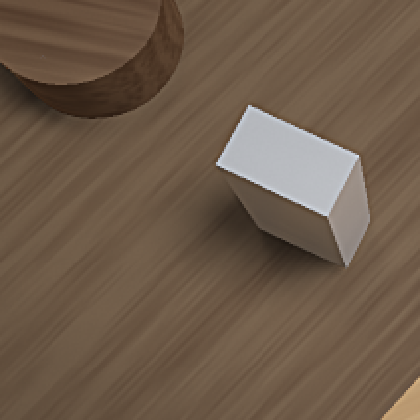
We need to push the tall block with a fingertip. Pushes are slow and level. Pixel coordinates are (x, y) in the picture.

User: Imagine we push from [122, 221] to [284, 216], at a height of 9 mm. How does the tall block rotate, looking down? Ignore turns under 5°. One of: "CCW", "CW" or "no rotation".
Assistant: no rotation

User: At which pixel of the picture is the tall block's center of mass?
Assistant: [302, 195]
